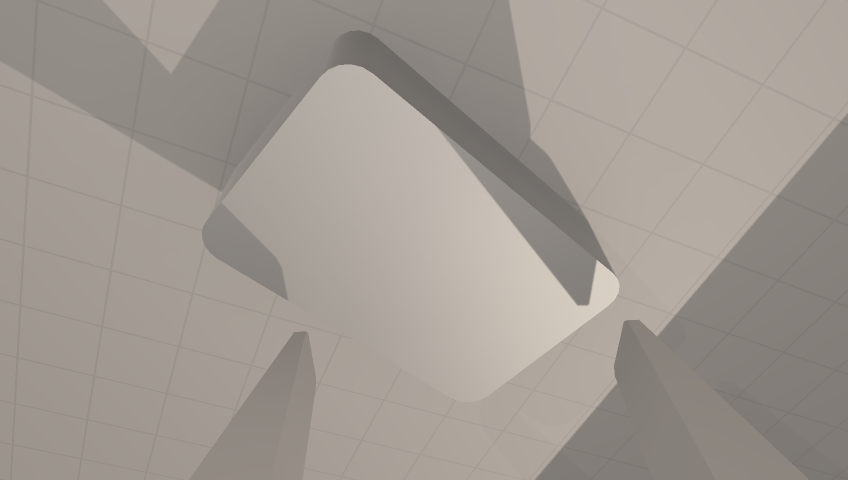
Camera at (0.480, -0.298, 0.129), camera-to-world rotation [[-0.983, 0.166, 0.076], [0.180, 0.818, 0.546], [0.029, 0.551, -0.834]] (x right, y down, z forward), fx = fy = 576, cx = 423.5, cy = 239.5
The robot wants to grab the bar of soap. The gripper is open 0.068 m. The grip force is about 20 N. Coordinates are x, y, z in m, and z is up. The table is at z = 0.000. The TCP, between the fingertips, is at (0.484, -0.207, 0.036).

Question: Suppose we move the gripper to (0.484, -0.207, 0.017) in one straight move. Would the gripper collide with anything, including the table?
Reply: Yes
